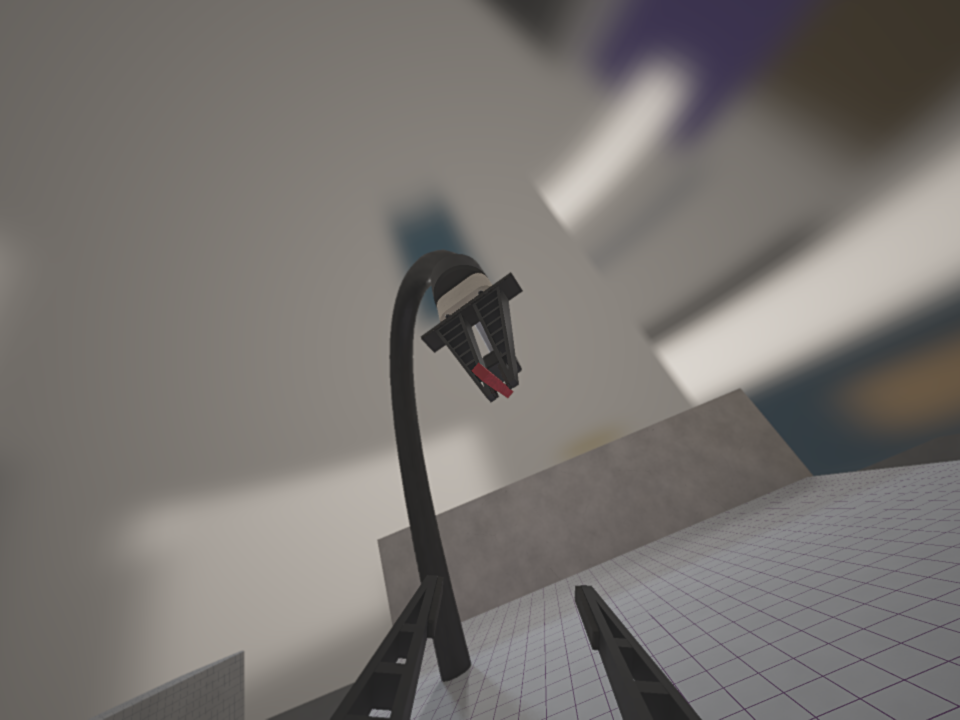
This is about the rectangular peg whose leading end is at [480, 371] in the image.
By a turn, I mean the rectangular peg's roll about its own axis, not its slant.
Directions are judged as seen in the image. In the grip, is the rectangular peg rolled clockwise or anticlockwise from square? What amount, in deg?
Anticlockwise, 17°

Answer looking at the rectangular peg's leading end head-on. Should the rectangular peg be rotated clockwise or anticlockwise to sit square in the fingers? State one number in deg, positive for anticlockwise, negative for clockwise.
-17
